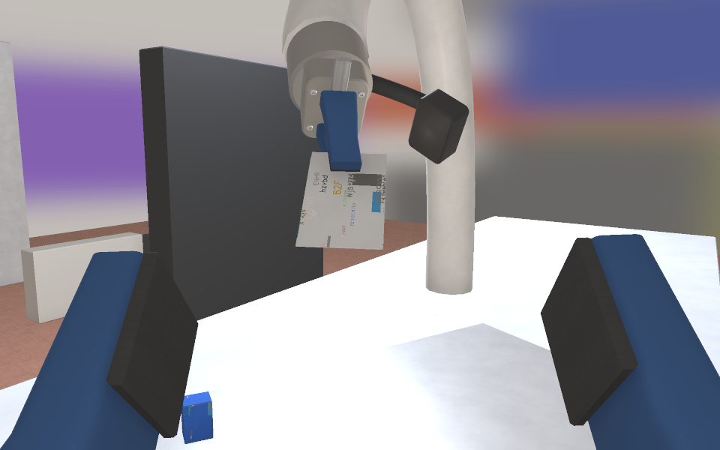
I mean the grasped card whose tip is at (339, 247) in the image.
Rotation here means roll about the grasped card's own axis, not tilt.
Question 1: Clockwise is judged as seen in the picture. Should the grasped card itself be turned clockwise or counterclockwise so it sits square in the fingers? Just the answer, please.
clockwise
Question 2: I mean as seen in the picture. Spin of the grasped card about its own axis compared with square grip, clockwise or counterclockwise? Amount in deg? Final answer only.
10° counterclockwise
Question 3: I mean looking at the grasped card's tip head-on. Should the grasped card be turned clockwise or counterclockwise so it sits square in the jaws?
clockwise
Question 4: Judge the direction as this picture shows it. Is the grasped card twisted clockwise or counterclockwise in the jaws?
counterclockwise
